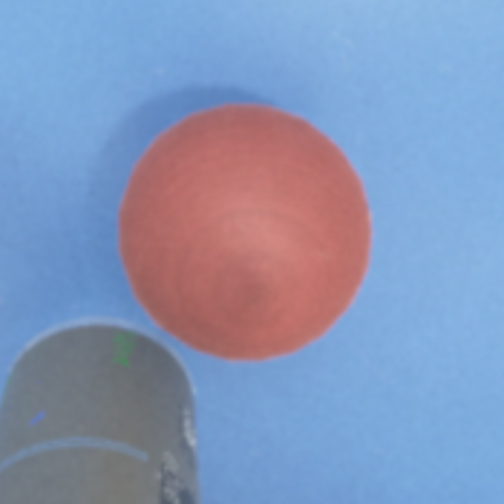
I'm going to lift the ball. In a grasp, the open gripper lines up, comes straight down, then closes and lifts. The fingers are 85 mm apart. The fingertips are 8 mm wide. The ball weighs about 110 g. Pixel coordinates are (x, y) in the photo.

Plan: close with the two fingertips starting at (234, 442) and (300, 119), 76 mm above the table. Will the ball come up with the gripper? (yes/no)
no
